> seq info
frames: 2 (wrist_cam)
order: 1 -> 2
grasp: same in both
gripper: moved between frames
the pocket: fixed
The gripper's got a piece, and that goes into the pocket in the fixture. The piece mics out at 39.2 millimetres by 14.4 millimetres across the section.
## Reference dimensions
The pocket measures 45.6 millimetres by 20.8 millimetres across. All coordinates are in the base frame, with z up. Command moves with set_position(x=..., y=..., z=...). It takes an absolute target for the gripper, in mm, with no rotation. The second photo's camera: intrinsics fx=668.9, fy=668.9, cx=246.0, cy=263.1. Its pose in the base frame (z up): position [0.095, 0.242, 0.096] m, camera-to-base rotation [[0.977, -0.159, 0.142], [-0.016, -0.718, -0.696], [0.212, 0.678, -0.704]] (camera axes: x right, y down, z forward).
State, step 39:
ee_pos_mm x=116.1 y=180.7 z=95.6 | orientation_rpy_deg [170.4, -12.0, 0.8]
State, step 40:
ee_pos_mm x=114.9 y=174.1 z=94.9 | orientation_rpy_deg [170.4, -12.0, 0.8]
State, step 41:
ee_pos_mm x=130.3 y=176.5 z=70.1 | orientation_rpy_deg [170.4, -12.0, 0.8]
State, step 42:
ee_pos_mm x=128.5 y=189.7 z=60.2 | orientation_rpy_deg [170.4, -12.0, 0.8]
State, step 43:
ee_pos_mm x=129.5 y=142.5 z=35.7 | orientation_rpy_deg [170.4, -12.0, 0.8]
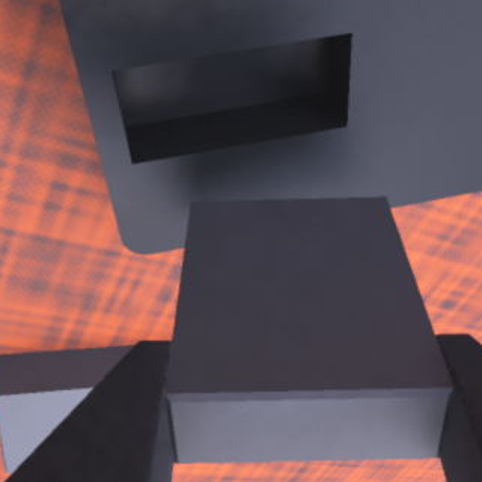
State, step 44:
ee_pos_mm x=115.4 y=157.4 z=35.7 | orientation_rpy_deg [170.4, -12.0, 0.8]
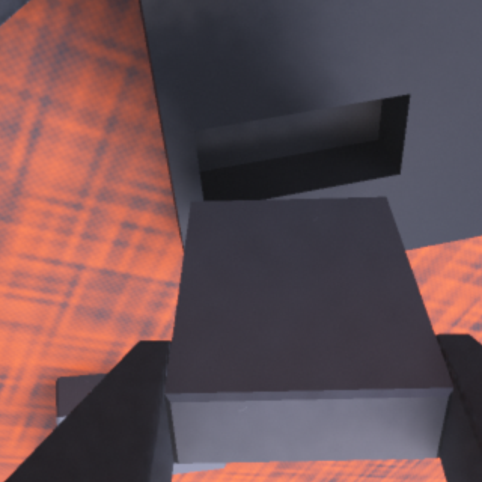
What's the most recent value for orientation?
[170.4, -12.0, 0.8]
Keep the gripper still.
set_position(x=115.4, y=157.4, z=35.7)
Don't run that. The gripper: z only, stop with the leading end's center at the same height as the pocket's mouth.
set_position(x=115.4, y=157.4, z=22.7)
